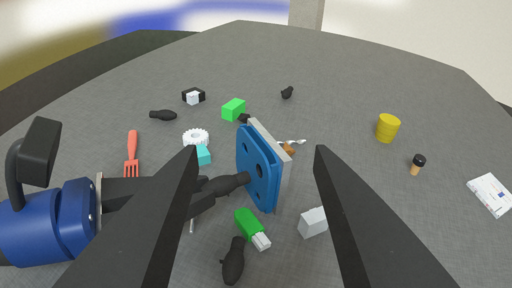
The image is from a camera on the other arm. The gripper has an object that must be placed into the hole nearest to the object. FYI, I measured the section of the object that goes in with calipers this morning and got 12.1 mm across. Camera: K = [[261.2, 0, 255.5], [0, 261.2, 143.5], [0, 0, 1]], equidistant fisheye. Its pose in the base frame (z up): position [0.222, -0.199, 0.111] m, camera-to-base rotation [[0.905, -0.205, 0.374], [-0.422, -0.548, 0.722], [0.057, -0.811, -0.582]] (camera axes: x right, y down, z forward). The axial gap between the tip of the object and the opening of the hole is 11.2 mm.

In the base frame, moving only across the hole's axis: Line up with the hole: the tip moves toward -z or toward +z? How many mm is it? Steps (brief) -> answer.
Move toward the bottom of the picture ≈ -2.4 mm, along [0.00, -0.71, -0.70]
Move further from the camera ≈ -2.8 mm, along [0.00, 0.70, -0.71]
z: -2.4 × -0.7 + -2.8 × -0.71 = 3.7 mm
Answer: +z, 3.7 mm
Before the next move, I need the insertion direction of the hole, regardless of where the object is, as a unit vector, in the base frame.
[1.00, 0.00, 0.00]
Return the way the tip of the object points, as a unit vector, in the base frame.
[1.00, 0.10, 0.01]
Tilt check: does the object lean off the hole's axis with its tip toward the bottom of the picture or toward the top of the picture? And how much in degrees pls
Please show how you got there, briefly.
Tip at [247, 176]
30 mm back along its center line: [218, 187]
If it were straight, that would be at [216, 184]
The difference has a component of 2.6 px toward the bottom of the picture
At about 1.14 px/mm, that's 2.6 / 1.14 = 2.3 mm
Its tail end leans asin(2.3 / 30) = 4° that way, so its tip points toward the top of the picture
Answer: Up, 4°
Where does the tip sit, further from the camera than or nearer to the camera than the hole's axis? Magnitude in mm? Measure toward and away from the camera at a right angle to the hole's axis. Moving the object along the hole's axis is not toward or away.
Hard to tell from this view: probably between 1.0 mm further and 12.0 mm further. A closer look or another angle would help.
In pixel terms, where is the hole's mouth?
[259, 170]
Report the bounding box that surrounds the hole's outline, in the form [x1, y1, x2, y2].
[256, 163, 262, 177]
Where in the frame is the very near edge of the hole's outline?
[261, 170]
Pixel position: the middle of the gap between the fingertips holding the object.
[211, 189]
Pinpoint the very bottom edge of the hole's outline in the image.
[261, 177]
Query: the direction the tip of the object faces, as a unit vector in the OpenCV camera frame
[0.86, -0.26, 0.44]
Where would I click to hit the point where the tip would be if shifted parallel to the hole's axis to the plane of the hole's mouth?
[258, 173]
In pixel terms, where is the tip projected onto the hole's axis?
[248, 173]
